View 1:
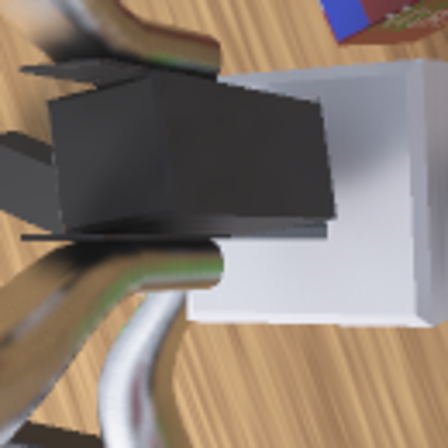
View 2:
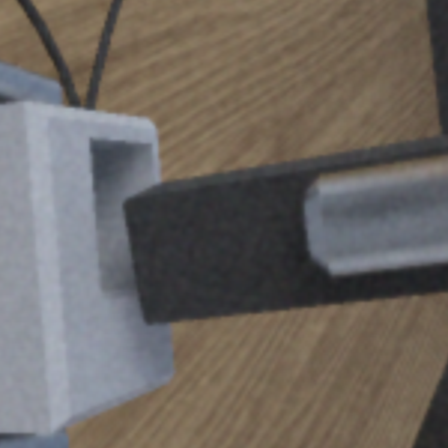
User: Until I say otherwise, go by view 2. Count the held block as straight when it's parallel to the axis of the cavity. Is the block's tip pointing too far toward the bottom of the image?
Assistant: Yes
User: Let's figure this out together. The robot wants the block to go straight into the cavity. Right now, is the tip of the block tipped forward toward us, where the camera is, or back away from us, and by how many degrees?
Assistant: Forward toward us, 5 degrees.
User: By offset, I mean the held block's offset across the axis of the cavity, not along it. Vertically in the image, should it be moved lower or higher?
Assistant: Higher
